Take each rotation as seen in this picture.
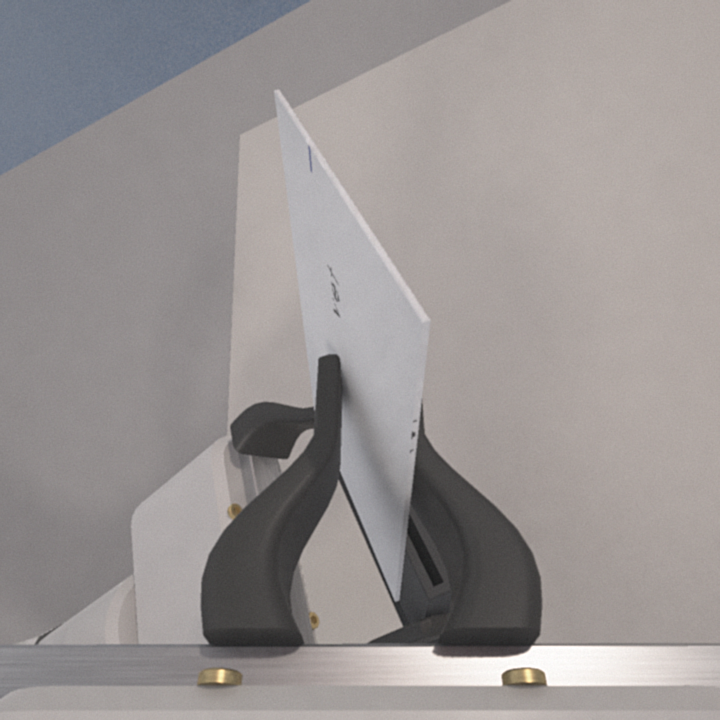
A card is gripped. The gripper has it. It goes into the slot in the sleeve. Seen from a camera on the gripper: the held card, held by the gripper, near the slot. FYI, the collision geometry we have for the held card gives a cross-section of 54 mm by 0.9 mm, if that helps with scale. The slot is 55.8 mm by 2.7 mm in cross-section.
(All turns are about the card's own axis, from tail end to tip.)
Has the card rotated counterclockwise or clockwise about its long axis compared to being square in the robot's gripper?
counterclockwise
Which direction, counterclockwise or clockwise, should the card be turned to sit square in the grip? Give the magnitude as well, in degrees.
22° clockwise
